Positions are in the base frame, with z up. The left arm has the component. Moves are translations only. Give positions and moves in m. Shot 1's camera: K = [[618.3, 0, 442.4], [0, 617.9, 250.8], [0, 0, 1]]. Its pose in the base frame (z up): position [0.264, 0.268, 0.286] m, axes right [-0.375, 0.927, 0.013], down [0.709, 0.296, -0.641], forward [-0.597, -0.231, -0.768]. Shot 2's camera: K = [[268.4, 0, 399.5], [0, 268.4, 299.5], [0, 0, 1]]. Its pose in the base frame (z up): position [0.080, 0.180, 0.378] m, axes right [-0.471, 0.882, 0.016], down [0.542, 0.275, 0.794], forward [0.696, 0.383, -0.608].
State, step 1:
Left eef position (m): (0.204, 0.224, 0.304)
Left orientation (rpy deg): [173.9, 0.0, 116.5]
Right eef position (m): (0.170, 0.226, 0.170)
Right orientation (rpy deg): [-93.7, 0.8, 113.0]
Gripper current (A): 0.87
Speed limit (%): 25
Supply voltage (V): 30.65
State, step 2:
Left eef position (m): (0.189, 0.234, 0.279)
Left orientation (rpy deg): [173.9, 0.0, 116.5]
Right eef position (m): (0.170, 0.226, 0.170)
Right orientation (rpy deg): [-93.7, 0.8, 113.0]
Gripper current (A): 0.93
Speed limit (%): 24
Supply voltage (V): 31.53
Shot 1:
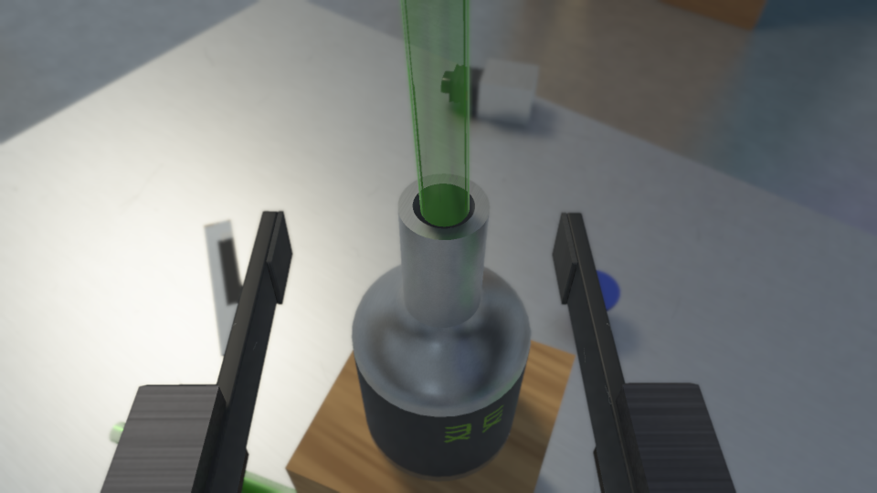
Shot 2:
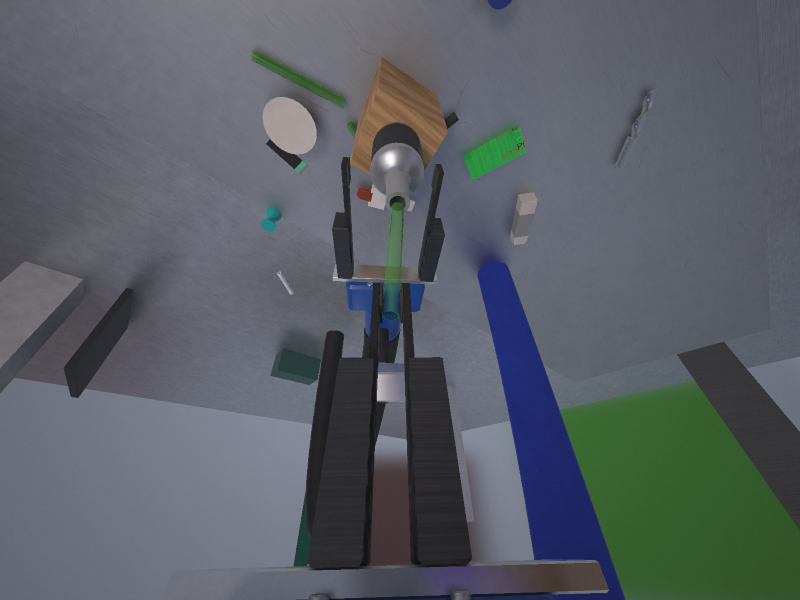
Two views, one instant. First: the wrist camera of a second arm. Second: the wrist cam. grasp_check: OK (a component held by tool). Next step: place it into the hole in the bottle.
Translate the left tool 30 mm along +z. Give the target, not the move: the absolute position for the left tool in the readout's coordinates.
(0.189, 0.234, 0.309)
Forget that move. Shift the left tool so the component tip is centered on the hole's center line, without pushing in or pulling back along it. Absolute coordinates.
(0.187, 0.233, 0.279)
